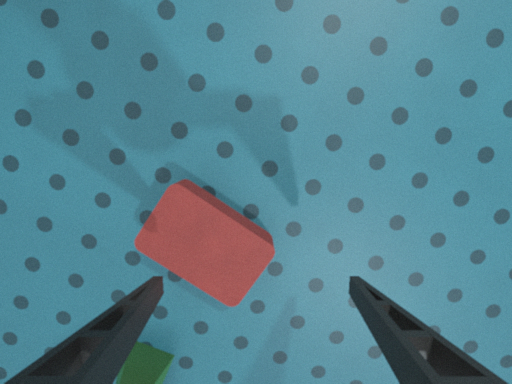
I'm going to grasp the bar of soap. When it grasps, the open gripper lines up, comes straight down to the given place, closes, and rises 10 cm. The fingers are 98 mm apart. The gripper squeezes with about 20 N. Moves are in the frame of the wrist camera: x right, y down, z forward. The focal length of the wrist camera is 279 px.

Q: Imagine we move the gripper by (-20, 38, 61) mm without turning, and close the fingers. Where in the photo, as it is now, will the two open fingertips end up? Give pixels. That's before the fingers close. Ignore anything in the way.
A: (163, 308) and (294, 308)

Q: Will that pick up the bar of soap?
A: No.
